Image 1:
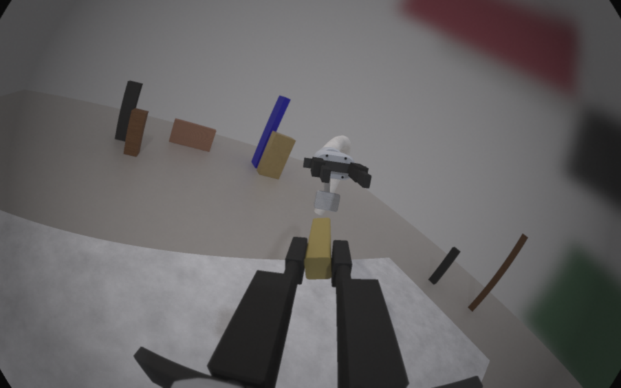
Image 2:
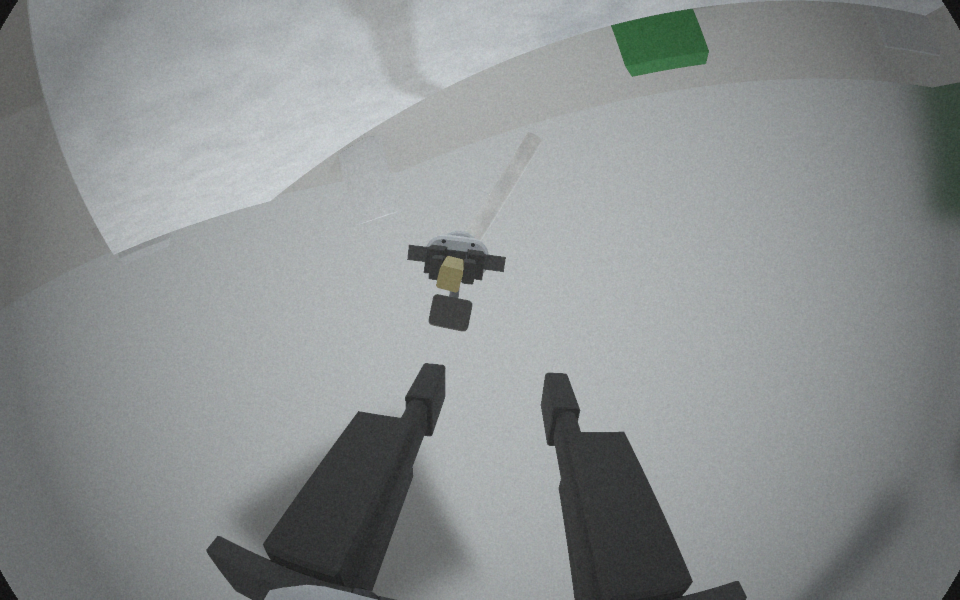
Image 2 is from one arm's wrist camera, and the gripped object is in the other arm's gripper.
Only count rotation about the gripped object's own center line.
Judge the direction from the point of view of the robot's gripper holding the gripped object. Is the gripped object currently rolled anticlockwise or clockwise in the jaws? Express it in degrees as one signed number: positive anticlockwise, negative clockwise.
7
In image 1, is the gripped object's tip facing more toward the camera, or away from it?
Away
